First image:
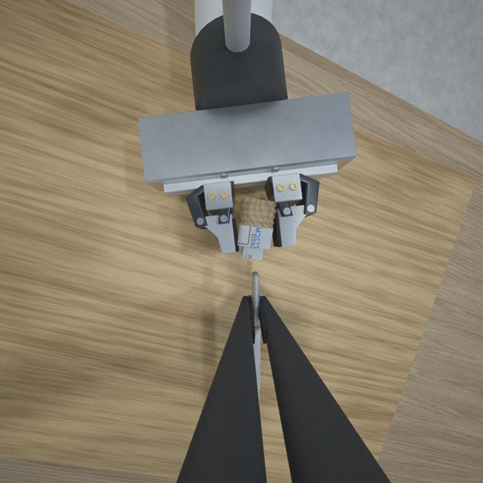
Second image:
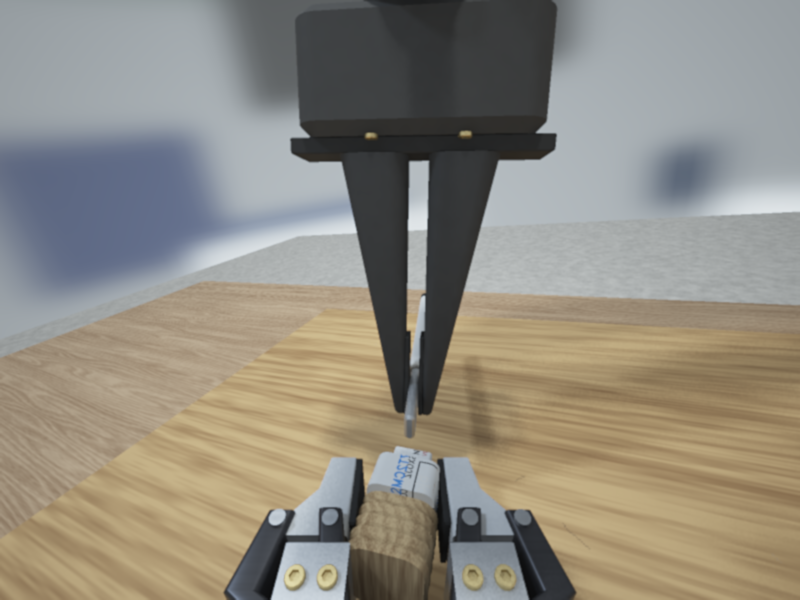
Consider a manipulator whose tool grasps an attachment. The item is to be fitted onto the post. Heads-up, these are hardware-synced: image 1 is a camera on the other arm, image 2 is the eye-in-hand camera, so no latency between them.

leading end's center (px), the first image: [251, 256]
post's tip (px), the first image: [255, 272]
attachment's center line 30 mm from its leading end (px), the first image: [256, 213]
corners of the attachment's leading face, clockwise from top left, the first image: [241, 252], [259, 254], [262, 260], [241, 257]
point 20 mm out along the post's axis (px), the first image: [255, 242]
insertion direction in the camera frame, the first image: [0.00, 1.00, 0.09]
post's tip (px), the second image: [409, 429]
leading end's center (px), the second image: [413, 470]
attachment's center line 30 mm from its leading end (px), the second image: [392, 550]
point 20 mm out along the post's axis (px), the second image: [403, 471]
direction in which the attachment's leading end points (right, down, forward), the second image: [0.24, -0.34, 0.91]
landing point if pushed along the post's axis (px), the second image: [415, 451]
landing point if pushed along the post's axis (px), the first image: [250, 269]
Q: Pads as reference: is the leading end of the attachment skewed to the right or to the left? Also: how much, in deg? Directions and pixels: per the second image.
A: right, 14°
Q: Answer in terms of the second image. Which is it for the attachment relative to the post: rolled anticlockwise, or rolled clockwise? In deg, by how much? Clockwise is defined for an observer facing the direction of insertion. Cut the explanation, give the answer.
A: 0°
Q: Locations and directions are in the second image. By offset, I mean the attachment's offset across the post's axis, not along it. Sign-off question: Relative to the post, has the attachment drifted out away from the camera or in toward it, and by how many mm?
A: Out away from the camera, 10.9 mm
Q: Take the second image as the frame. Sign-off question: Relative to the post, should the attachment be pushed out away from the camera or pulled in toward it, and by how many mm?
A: In toward the camera, 10.9 mm
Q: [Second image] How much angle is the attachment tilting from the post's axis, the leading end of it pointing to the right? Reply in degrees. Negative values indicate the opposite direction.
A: +7
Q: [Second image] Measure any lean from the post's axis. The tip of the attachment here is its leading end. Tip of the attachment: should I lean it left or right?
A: Left.
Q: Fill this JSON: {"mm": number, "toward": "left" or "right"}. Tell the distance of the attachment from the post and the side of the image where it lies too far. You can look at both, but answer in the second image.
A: {"mm": 3.2, "toward": "right"}
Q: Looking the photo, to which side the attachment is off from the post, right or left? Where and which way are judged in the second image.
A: Right
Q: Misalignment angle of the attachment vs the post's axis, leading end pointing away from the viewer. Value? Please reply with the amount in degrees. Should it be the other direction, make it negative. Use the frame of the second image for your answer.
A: +1
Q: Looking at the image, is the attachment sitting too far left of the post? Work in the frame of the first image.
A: Yes
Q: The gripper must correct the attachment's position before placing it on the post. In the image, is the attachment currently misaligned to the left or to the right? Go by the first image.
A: To the left
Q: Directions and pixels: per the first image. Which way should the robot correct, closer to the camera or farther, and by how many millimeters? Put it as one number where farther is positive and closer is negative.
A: -10.9 mm
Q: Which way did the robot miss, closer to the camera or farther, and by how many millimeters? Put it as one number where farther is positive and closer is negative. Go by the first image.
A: +10.9 mm
